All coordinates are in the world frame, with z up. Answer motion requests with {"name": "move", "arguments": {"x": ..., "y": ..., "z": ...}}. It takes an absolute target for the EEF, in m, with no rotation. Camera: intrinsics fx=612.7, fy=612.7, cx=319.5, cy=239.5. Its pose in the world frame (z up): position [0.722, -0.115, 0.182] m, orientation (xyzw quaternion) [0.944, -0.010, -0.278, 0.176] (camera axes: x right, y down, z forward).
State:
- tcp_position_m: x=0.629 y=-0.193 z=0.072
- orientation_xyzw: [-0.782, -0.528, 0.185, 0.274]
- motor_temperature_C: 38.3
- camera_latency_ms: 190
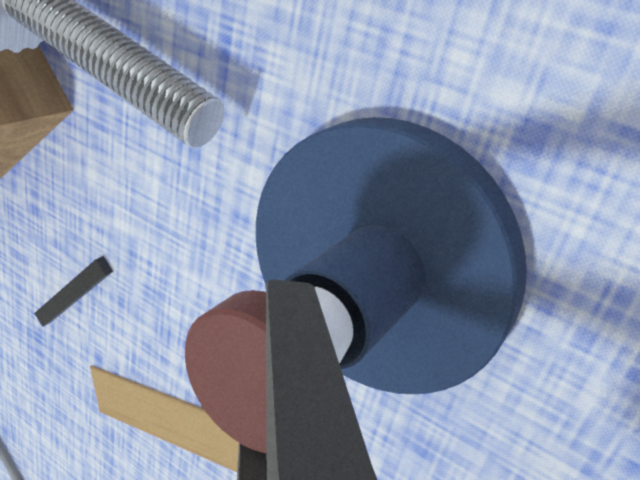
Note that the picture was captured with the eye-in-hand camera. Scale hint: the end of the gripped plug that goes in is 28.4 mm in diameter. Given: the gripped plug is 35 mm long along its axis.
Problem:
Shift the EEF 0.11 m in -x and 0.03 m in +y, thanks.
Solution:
{"name": "move", "arguments": {"x": 0.519, "y": -0.163, "z": 0.072}}
